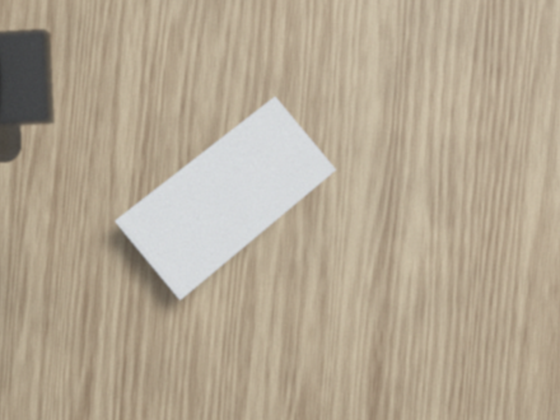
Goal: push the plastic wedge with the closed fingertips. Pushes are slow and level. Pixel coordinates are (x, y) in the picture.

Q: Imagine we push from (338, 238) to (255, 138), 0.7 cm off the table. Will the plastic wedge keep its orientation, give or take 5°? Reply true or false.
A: false
